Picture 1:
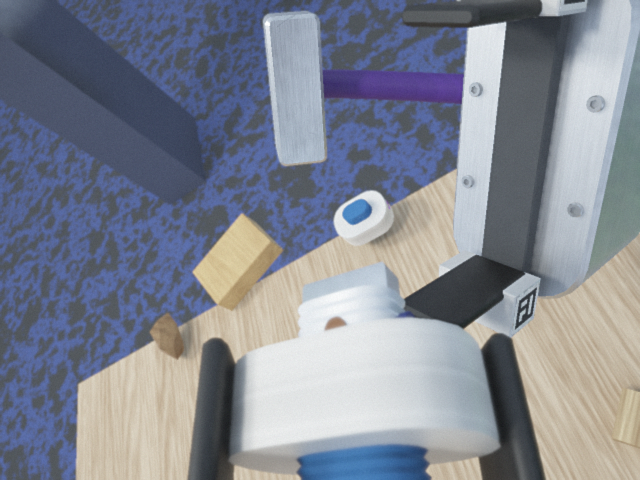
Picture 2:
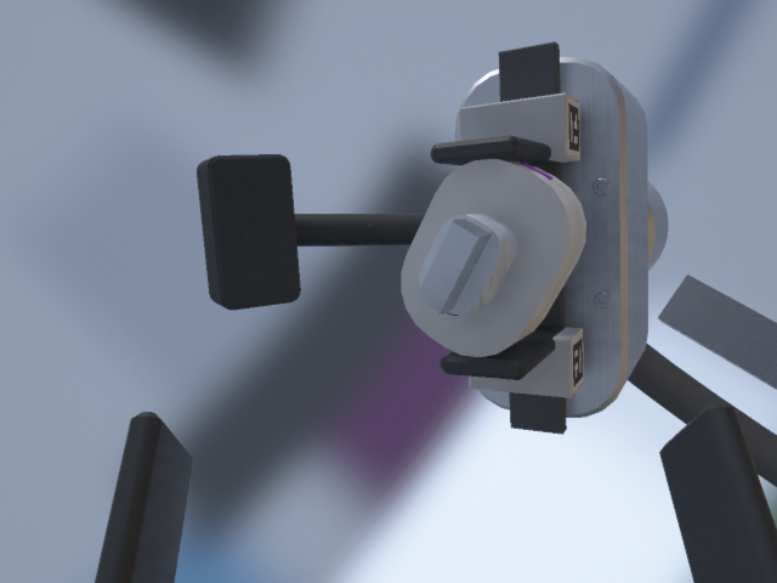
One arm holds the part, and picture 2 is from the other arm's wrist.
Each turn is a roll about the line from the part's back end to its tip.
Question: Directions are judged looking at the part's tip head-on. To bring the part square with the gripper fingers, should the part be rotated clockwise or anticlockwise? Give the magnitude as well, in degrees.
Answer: 31° anticlockwise
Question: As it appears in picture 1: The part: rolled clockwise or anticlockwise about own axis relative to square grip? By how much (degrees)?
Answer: 31° anticlockwise
